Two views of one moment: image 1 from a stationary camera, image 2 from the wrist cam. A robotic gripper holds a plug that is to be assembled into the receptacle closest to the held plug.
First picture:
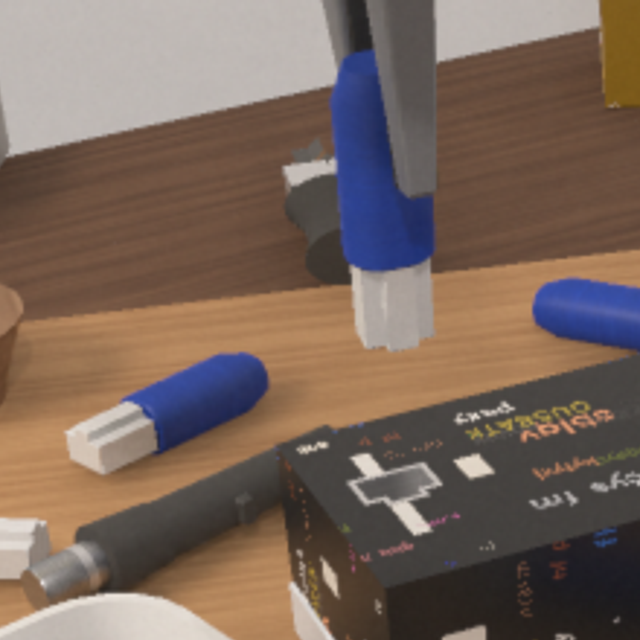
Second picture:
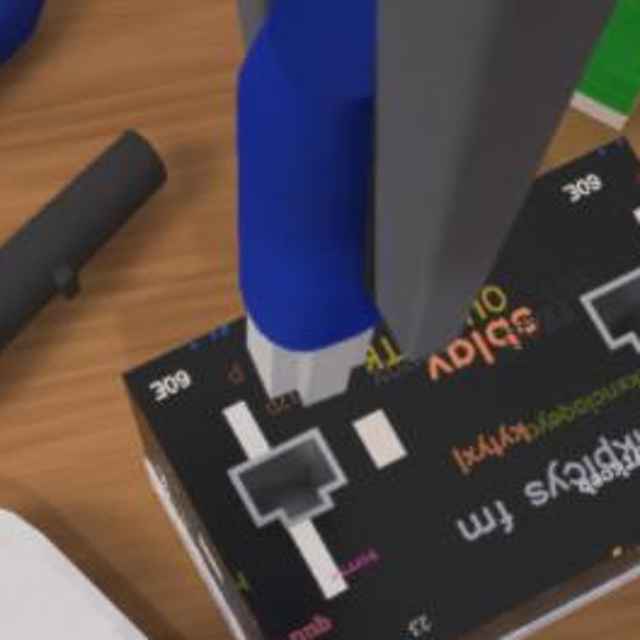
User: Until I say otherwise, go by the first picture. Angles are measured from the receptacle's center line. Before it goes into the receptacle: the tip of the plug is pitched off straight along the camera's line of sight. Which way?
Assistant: Away from the lens
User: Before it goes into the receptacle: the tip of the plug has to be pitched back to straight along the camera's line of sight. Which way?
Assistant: Toward the lens
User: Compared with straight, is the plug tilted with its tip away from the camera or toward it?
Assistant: It's tilted with its tip away from the camera.
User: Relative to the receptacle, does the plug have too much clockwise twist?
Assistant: Yes.
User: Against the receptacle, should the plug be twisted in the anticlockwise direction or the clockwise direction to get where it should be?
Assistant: anticlockwise
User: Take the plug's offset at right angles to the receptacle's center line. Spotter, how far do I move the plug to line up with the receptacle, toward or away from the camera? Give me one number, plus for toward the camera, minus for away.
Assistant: +3.2 mm
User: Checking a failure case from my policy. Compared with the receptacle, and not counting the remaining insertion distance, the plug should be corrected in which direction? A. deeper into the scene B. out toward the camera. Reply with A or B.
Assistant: B
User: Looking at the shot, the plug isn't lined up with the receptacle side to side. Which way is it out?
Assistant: Right
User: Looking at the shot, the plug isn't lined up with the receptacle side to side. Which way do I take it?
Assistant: Left
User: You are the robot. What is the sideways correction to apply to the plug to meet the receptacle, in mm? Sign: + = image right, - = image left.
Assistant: -2.4 mm
